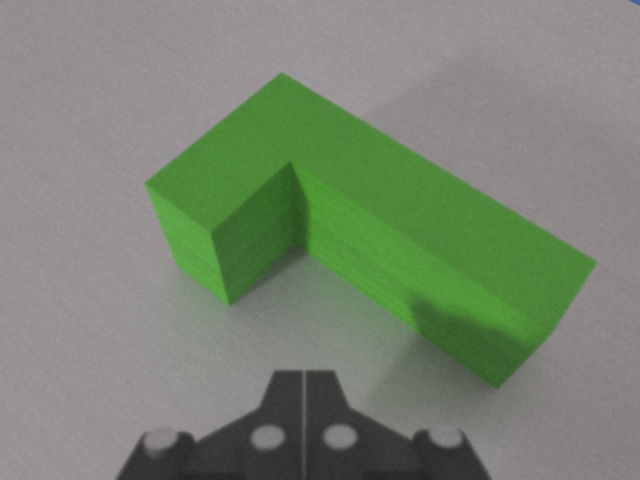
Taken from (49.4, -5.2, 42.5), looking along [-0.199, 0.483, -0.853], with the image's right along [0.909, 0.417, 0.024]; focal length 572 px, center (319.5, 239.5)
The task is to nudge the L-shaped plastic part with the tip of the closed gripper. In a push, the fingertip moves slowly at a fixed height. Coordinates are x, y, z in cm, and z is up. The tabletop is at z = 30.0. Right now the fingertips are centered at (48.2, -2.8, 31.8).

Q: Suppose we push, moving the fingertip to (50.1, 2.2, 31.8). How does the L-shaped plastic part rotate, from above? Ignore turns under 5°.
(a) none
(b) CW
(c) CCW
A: c

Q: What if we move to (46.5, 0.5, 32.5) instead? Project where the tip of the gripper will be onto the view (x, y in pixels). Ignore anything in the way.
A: (299, 229)
